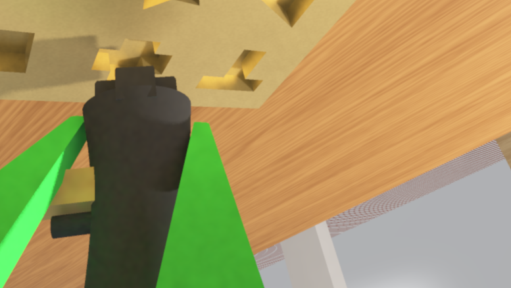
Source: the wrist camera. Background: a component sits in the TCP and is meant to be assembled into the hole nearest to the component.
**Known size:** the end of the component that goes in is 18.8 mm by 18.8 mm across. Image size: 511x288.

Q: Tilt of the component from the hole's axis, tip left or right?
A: Right

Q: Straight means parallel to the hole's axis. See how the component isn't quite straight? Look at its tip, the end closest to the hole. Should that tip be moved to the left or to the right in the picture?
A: Left

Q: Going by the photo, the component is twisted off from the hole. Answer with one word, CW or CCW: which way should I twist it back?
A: CW

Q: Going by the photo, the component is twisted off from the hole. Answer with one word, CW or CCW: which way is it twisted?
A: CCW

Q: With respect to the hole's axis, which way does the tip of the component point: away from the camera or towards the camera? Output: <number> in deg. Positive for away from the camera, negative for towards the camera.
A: 2

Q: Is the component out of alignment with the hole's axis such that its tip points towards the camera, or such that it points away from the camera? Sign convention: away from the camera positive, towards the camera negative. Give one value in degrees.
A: 2

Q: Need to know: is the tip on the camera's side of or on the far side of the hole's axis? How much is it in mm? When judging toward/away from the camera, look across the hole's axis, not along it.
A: 4.7 mm to the camera's side

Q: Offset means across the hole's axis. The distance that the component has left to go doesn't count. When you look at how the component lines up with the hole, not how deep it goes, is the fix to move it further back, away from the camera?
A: Yes
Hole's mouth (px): (132, 62)
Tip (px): (137, 88)
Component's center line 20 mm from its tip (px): (141, 161)
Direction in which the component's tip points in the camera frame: [-0.19, -0.84, 0.51]
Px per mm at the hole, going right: 3.9
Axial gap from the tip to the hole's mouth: 11.1 mm
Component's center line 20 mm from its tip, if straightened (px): (148, 161)
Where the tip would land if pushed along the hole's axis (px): (131, 51)
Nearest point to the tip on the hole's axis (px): (138, 97)
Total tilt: 5 degrees
